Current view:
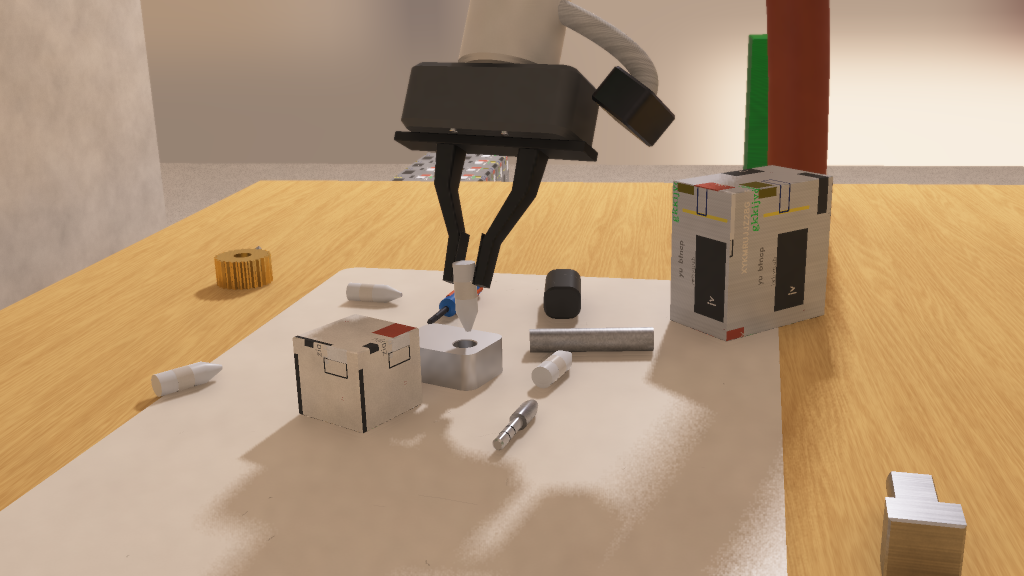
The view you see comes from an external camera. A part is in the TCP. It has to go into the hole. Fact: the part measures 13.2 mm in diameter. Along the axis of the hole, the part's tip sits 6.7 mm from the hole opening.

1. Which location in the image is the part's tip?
(468, 331)

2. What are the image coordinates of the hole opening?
(464, 343)

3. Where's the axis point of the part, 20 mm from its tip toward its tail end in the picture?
(466, 298)

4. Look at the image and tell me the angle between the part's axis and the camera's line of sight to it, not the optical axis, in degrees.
75

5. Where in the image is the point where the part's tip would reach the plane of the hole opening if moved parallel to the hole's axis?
(468, 341)

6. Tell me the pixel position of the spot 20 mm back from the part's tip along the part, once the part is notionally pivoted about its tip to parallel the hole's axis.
(467, 298)

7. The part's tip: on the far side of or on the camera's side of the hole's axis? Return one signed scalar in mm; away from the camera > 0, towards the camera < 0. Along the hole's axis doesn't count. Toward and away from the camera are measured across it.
3

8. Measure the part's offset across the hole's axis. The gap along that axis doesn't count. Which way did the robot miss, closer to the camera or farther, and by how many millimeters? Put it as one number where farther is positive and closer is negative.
+3 mm

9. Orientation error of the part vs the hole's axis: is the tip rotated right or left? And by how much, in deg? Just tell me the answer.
2 degrees right

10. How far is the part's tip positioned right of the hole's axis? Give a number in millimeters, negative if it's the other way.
2

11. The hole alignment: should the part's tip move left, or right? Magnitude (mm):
2 mm left
